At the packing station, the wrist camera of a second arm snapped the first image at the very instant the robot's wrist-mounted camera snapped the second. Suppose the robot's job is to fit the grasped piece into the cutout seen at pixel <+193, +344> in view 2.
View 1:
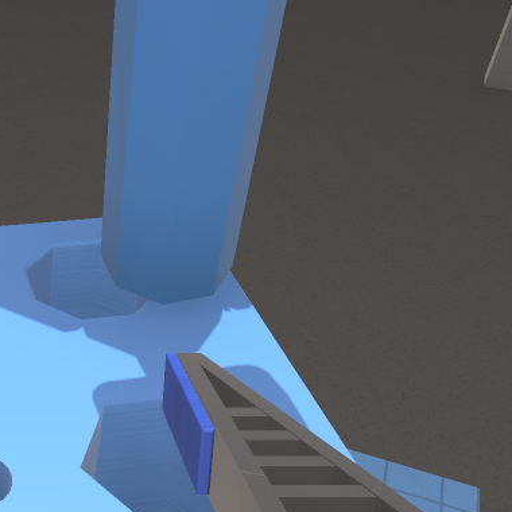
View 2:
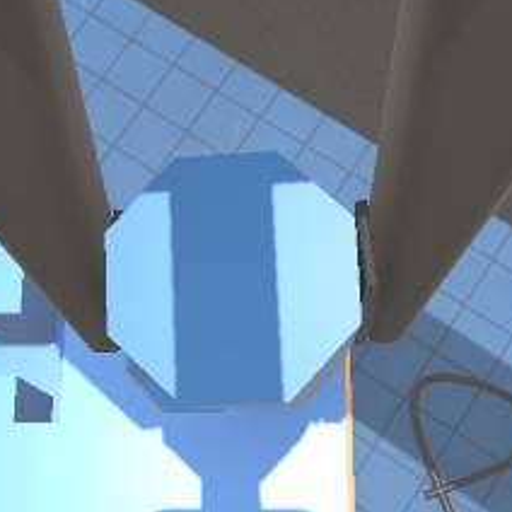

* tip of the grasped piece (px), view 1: (165, 259)
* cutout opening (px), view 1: (91, 276)
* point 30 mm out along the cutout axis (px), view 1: (100, 190)
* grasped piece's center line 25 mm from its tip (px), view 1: (174, 193)
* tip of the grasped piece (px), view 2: (273, 342)
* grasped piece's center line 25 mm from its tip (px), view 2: (269, 335)
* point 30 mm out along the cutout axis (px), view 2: (186, 324)
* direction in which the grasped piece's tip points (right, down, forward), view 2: [0.12, 0.15, 0.98]
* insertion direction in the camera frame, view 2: [0.05, 0.25, 0.97]
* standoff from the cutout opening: 4 mm
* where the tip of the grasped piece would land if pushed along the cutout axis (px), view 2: (273, 345)
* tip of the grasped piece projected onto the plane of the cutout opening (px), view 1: (164, 270)
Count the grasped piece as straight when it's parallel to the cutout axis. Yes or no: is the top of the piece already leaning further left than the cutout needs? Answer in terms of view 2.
yes
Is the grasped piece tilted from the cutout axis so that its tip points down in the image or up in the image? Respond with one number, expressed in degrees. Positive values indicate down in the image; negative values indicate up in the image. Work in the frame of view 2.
-6
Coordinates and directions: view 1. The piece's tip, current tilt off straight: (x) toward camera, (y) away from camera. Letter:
y
